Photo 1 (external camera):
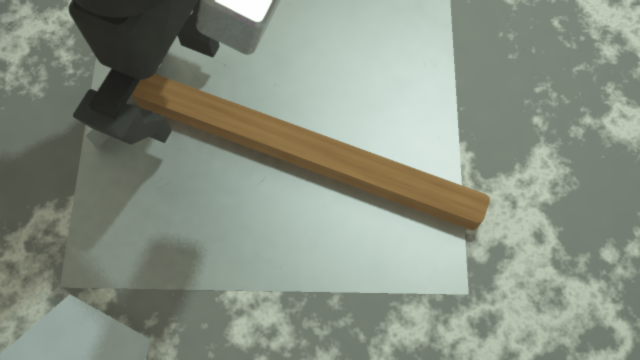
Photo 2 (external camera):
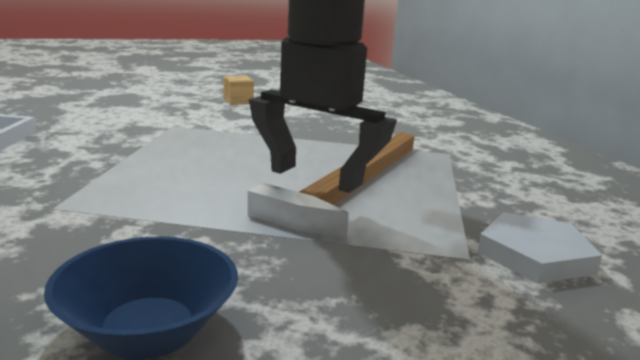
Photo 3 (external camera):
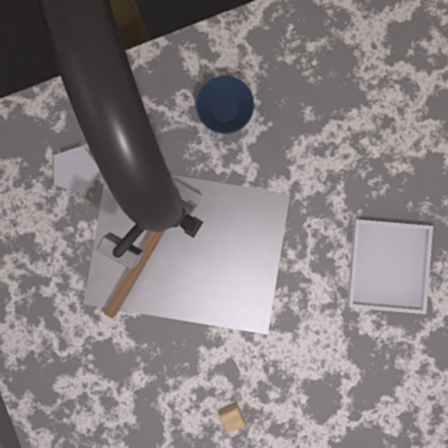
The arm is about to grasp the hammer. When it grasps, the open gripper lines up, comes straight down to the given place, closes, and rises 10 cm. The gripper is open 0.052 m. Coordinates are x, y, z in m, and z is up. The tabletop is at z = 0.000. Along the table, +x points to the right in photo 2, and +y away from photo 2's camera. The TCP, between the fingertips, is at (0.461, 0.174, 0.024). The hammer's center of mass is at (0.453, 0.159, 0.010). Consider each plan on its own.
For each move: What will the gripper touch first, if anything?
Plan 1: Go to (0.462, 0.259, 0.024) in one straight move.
Nothing
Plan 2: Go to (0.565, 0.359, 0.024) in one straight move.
Nothing
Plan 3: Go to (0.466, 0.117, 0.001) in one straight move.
The hammer
